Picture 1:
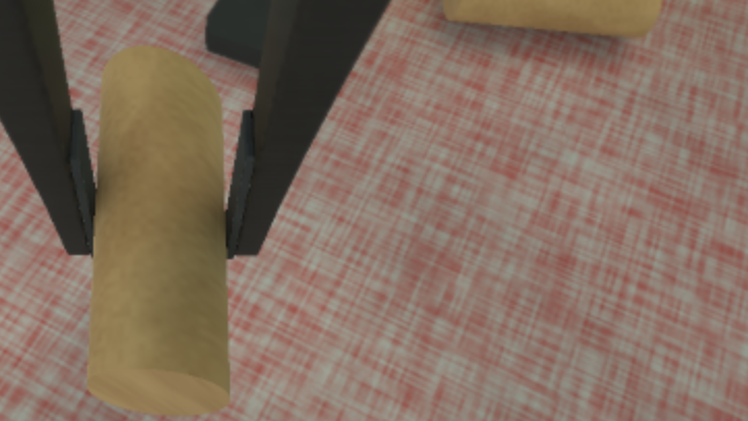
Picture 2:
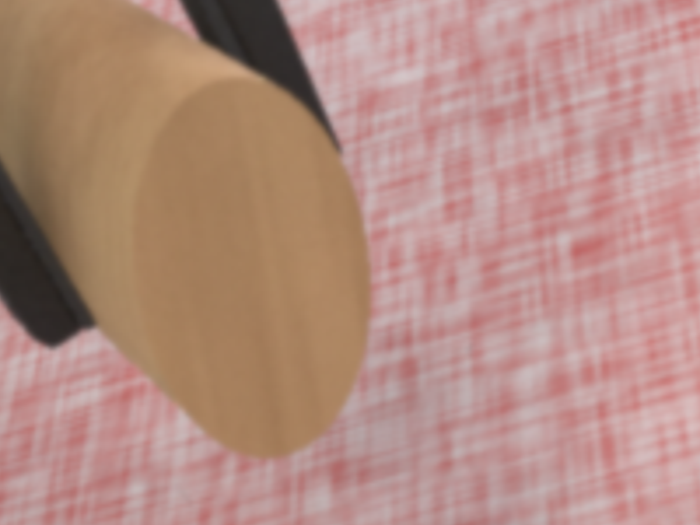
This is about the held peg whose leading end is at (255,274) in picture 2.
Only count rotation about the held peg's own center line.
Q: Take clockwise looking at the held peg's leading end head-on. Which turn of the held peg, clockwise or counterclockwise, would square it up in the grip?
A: counterclockwise

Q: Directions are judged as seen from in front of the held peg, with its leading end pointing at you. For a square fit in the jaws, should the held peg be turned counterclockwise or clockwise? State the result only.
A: counterclockwise

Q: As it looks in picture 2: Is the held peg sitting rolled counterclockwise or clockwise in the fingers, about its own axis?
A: clockwise
